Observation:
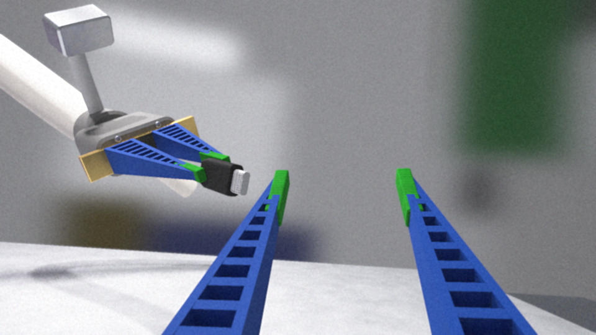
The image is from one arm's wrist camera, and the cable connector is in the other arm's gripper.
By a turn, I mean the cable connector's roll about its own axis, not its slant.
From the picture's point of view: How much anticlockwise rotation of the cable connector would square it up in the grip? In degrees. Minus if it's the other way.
30

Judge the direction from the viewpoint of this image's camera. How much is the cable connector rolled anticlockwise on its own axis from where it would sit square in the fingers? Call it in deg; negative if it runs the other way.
-30

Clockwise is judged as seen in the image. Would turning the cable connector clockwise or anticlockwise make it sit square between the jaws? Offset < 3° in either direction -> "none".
anticlockwise

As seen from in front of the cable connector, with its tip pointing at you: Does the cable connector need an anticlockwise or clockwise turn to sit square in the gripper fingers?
anticlockwise
